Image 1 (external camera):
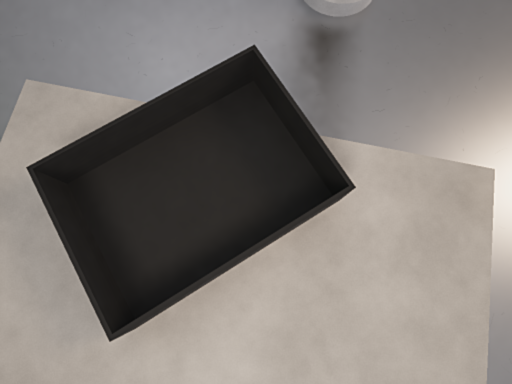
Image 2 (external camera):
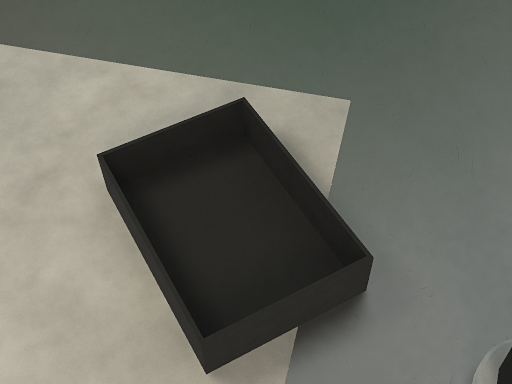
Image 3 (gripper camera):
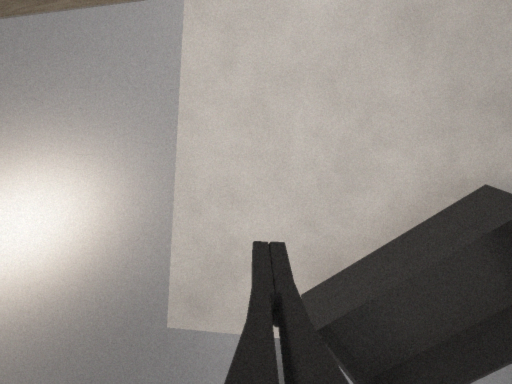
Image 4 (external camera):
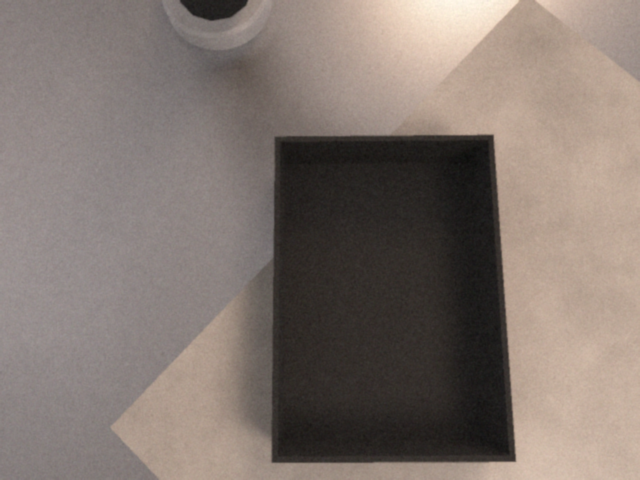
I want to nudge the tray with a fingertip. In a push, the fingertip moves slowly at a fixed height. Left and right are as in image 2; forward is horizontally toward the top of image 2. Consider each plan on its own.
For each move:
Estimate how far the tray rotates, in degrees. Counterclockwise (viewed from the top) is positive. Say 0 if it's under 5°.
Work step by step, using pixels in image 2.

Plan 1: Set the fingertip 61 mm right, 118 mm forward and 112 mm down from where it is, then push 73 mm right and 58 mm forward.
Center of mass: [227, 226]
Path: [108, 253] to [199, 198]
Looking along the push, its line passes 25 mm left of the center of mass.
Pushing on the left turns it clockwise.
Answer: -17

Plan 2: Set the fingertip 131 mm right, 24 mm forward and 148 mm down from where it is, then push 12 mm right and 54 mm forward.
Center of mass: [227, 226]
Path: [188, 377] to [206, 316]
Looking along the push, its line passes 3 mm right of the center of mass.
The fingertip meets that side 48° from head-on, so it slides along it, and the force ends up right of the center of mass.
That turns it counterclockwise.
Answer: 11
